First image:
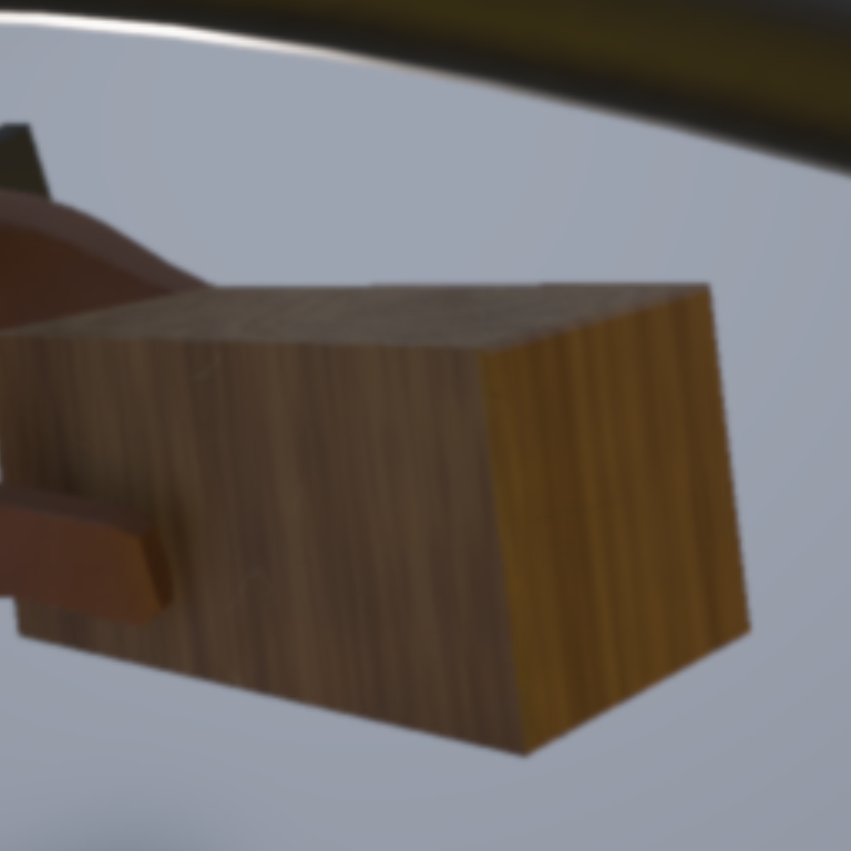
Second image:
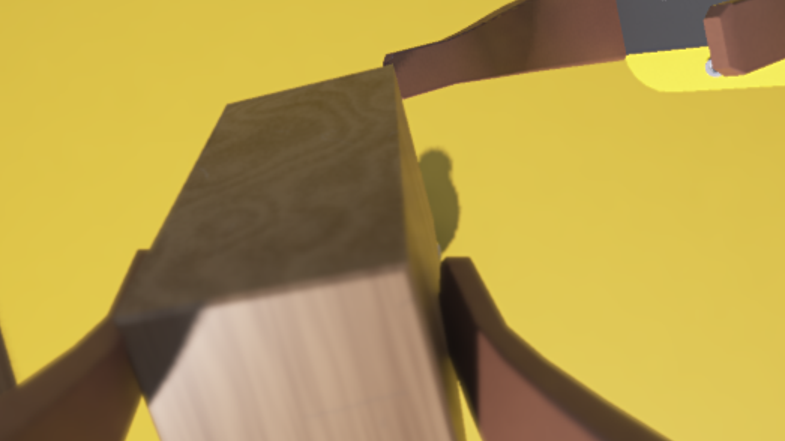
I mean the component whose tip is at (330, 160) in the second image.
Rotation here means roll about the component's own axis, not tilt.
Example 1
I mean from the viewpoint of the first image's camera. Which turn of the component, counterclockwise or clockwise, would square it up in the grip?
counterclockwise
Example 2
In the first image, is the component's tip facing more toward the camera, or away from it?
toward
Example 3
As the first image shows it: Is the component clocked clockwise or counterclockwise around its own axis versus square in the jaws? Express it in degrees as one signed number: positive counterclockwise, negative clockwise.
-17
